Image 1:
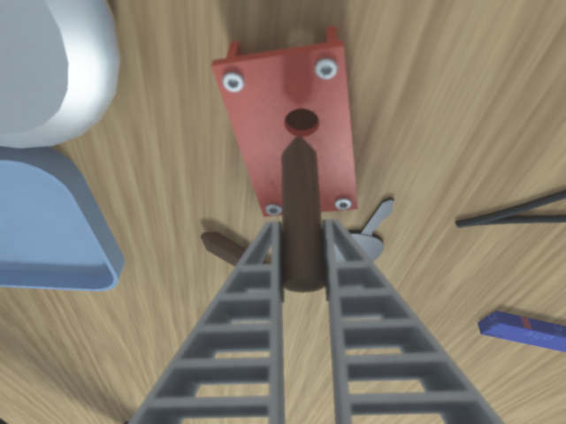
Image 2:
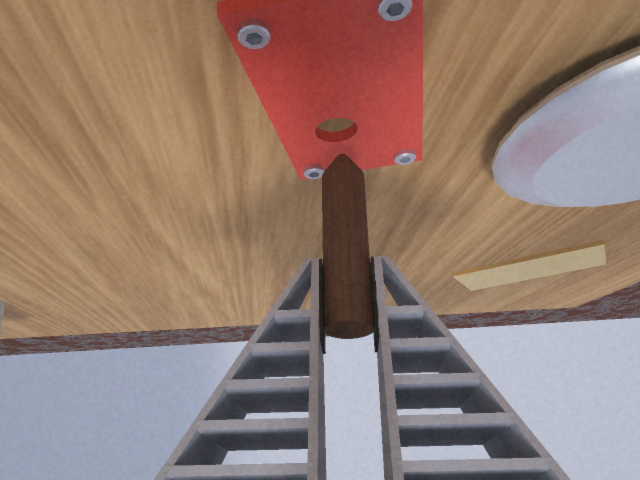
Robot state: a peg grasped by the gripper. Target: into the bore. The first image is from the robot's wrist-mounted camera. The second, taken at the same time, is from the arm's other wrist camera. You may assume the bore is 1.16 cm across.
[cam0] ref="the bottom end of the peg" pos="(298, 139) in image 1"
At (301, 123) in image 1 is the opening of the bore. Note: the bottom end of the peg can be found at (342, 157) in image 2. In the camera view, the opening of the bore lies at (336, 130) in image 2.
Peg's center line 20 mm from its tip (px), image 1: (300, 192)
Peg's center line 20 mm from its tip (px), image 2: (344, 220)
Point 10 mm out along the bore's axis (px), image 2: (339, 162)
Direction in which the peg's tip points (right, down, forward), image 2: [-0.01, -0.86, 0.50]
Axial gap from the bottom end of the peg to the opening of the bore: 8.6 mm
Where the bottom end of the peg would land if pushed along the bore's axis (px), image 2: (339, 130)
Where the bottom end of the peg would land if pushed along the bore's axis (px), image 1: (299, 122)
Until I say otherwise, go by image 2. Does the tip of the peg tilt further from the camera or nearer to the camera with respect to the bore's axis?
Further
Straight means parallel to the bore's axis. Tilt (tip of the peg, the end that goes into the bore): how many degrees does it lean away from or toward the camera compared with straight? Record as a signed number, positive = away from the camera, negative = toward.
11°
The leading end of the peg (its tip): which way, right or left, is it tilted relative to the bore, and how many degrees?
Right, 3°
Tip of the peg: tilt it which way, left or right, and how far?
3° to the left
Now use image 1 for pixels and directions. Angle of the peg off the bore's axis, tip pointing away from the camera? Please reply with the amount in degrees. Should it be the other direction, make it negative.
-10
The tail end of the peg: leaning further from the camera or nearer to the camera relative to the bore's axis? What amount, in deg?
10° further
